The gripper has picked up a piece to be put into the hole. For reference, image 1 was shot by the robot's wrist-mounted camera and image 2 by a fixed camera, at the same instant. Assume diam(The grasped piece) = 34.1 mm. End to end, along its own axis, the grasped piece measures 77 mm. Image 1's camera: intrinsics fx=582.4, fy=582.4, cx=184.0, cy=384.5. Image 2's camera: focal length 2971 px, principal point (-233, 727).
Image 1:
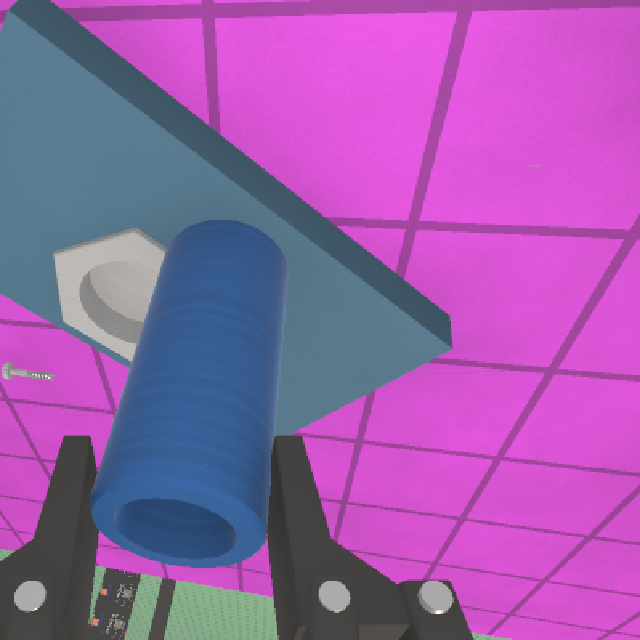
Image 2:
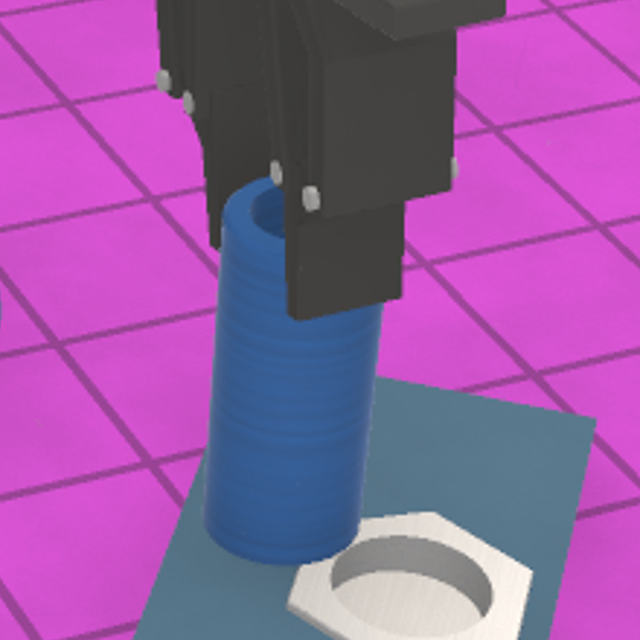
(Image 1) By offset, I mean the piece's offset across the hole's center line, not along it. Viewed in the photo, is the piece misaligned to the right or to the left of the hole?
Right
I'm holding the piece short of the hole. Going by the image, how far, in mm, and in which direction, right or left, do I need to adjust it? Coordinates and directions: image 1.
22 mm, left
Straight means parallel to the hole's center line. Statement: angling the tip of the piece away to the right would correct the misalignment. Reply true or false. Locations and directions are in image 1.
true
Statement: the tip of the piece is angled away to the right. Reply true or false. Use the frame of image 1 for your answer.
false
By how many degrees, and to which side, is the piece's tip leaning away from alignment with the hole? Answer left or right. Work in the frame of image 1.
2 degrees, left
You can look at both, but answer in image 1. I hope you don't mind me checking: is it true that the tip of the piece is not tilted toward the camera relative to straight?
Yes
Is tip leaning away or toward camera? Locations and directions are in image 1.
away
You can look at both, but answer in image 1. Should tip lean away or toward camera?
toward
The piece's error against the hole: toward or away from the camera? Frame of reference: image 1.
Toward
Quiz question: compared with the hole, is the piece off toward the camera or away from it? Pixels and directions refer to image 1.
Toward it
